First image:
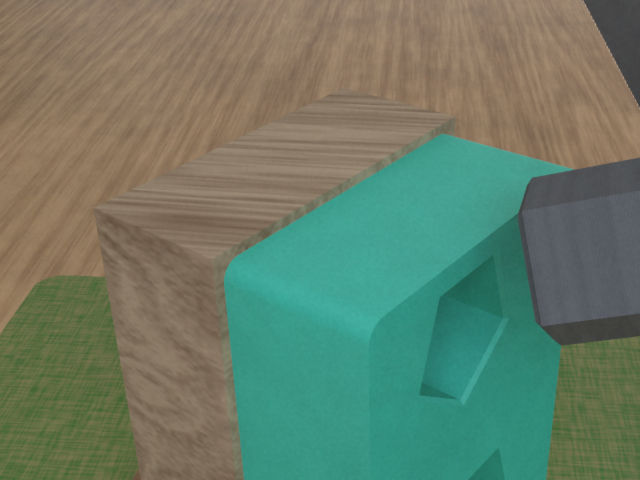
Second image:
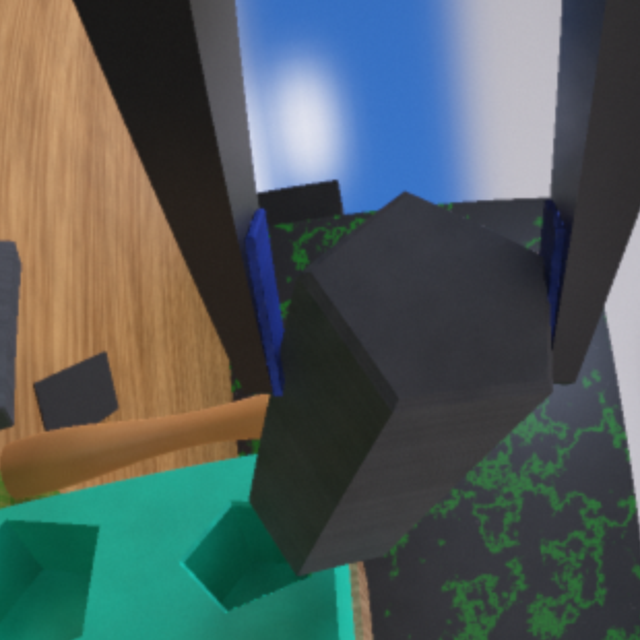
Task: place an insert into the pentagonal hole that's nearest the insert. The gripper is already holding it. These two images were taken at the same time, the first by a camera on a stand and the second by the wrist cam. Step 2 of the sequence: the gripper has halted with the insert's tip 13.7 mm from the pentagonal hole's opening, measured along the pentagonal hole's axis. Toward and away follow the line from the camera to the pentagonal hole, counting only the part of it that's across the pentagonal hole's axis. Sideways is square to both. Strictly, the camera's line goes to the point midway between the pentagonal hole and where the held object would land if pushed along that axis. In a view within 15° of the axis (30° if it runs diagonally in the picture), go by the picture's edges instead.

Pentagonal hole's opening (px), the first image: (467, 335)
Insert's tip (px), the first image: (536, 264)
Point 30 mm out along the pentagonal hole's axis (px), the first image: (596, 387)
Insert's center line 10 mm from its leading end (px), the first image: (587, 256)
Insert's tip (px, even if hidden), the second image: (324, 508)
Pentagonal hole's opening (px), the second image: (249, 549)
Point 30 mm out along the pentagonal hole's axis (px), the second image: (218, 470)
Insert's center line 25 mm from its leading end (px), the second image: (343, 473)
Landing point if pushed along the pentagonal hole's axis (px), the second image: (333, 543)
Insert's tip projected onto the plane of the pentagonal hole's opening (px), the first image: (477, 243)
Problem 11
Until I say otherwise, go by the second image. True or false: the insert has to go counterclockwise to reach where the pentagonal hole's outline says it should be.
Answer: True.
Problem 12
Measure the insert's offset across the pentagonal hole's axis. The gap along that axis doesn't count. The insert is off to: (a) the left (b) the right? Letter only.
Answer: b
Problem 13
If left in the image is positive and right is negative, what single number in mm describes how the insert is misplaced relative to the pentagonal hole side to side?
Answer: -20.8 mm
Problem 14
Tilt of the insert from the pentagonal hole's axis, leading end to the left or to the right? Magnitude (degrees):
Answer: 10 degrees left
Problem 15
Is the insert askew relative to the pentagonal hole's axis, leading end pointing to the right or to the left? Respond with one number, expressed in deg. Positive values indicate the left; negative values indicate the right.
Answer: 10
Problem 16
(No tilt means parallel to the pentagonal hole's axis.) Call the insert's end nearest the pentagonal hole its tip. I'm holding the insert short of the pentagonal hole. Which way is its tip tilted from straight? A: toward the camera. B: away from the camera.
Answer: B
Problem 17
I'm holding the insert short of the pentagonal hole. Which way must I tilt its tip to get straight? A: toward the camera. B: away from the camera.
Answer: A
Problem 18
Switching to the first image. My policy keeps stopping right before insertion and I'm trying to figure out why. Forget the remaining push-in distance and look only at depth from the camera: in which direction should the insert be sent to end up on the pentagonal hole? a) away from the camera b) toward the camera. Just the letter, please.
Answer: a
